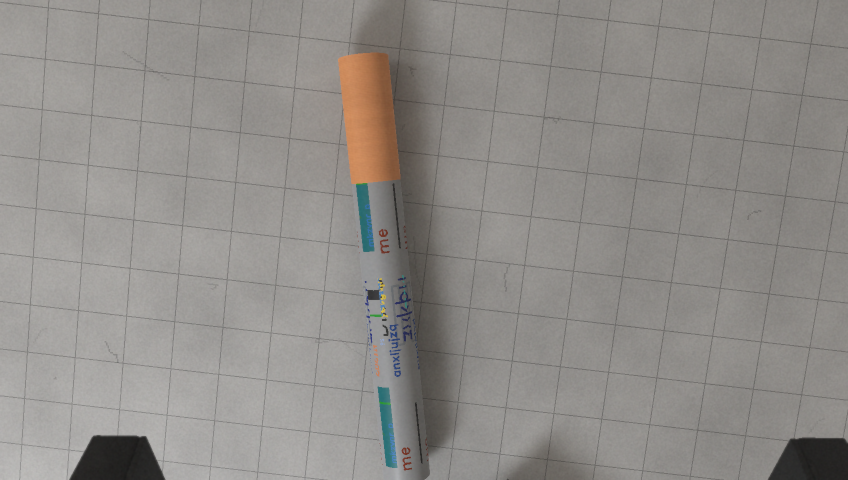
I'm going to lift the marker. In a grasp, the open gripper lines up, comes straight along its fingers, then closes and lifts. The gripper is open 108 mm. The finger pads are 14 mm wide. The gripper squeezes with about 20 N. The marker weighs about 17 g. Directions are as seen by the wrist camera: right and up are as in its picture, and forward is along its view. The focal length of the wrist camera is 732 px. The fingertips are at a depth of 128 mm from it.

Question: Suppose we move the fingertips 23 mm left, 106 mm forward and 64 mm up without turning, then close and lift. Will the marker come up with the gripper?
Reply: Yes.
